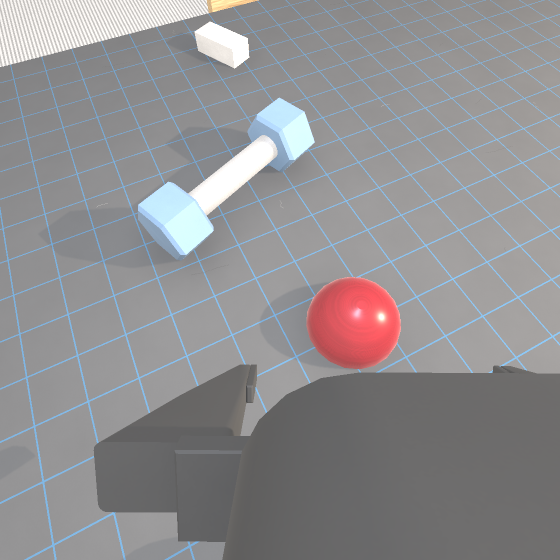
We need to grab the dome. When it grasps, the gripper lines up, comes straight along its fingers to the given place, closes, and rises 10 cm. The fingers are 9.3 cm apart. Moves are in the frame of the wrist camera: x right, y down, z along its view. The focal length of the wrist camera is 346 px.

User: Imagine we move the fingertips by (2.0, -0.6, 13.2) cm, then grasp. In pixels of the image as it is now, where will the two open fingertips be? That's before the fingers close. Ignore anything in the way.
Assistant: (293, 319) and (413, 320)

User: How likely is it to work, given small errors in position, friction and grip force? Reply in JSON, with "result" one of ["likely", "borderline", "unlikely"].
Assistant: {"result": "likely"}

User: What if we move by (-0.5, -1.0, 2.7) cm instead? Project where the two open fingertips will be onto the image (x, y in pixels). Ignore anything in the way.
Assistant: (249, 335) and (445, 336)

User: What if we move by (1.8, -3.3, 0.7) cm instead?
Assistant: (302, 287) and (524, 288)
